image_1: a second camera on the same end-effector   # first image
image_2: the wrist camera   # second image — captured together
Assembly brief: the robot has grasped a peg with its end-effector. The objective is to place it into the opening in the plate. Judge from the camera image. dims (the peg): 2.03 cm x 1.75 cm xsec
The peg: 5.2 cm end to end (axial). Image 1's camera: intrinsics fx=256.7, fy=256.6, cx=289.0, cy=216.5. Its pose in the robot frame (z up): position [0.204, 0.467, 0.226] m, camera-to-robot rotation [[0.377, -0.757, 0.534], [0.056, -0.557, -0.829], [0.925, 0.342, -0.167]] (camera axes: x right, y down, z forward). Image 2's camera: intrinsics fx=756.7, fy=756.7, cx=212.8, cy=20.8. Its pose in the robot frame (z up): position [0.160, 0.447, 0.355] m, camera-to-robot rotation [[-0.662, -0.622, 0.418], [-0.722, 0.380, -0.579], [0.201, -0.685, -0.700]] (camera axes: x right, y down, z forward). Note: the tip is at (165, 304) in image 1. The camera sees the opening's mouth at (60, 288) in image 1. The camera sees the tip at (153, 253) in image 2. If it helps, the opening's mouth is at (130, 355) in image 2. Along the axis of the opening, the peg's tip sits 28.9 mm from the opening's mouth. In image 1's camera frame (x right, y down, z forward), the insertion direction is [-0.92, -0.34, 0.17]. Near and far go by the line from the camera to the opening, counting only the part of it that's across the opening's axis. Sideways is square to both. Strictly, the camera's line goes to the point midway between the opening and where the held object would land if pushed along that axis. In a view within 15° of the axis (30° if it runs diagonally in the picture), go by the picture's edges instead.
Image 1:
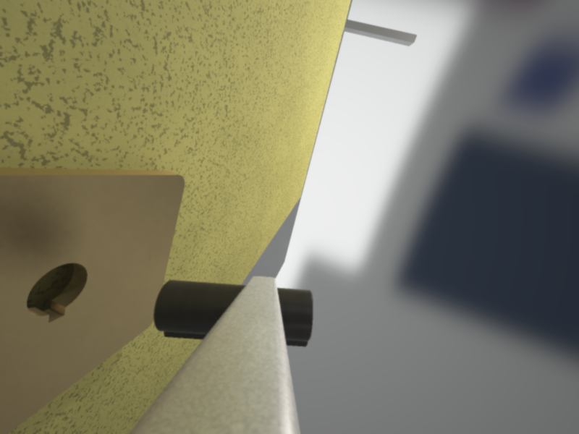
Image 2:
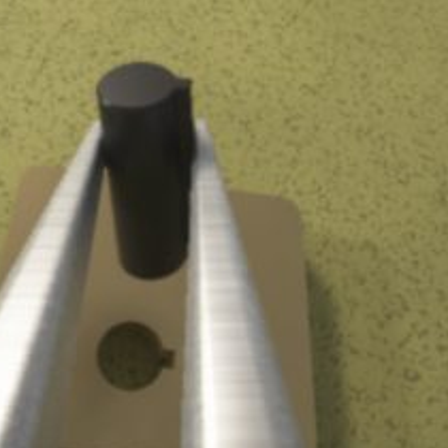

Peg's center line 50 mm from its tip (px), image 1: (303, 314)
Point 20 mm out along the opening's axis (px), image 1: (109, 313)
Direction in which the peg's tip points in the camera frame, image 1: [-1.00, -0.08, -0.02]
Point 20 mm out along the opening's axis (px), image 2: (141, 324)
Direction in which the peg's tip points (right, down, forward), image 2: [0.02, 0.85, 0.53]
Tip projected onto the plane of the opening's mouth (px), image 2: (137, 302)
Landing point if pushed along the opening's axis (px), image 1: (100, 274)
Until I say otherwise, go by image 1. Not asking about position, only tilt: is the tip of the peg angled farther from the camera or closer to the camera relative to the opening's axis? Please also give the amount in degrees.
Closer, 1°
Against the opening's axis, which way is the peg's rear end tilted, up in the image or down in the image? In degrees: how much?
Up, 19°
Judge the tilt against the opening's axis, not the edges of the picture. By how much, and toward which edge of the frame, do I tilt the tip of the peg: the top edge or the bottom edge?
19° toward the top edge
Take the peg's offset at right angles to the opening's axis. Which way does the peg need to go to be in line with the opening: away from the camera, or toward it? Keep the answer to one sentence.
It needs to go toward the camera.
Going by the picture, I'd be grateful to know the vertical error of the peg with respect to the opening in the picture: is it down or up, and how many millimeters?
Up, 9 mm
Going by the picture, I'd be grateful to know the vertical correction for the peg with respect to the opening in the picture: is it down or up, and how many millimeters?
Down, 9 mm
